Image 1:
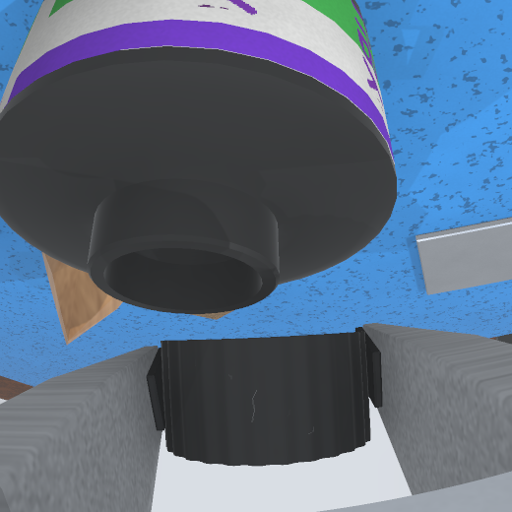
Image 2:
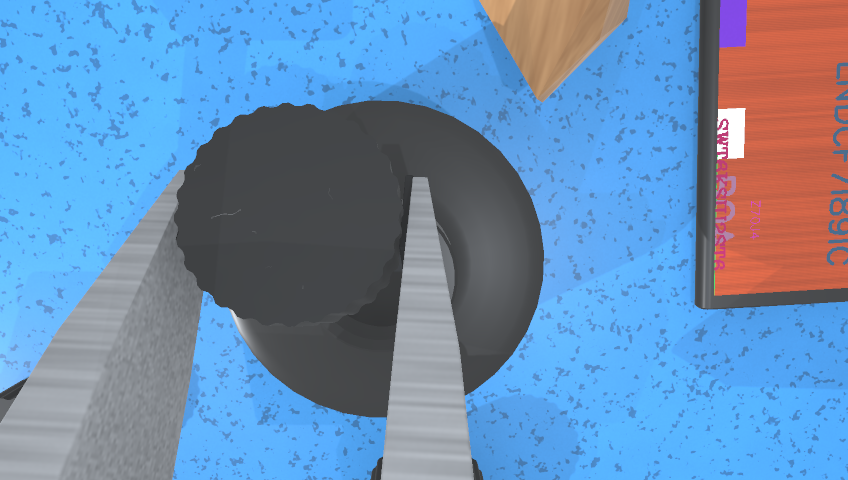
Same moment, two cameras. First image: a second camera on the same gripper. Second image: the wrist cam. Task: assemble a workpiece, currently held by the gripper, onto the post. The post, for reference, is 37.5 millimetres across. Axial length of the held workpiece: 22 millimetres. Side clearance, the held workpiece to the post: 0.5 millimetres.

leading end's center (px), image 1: x=262, y=337
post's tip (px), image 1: x=182, y=283
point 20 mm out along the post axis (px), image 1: x=178, y=385
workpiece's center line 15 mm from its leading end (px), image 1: x=266, y=408
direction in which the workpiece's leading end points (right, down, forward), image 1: [-0.05, -0.97, 0.24]
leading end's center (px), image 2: x=311, y=230
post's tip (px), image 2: x=379, y=278
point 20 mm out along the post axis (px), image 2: x=374, y=299
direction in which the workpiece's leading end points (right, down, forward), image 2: [-0.01, 0.14, 0.99]
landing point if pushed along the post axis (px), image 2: x=316, y=226
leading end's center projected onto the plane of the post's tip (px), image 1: x=262, y=304

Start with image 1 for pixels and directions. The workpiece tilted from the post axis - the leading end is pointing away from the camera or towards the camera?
towards

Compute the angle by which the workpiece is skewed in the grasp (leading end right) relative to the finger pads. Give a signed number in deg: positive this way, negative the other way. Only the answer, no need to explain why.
3

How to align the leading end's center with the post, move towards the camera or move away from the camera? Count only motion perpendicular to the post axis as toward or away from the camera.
towards

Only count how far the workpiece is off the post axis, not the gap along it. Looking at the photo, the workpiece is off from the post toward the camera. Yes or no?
No

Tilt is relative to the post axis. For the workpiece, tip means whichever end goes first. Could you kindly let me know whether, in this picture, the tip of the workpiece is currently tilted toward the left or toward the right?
The tip is tilted toward the left.

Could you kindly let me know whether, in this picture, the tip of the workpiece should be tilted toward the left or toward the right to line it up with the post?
The tip should be tilted toward the right.

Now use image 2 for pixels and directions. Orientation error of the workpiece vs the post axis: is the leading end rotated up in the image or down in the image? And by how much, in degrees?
17 degrees down

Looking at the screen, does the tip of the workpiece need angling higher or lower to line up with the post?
Higher
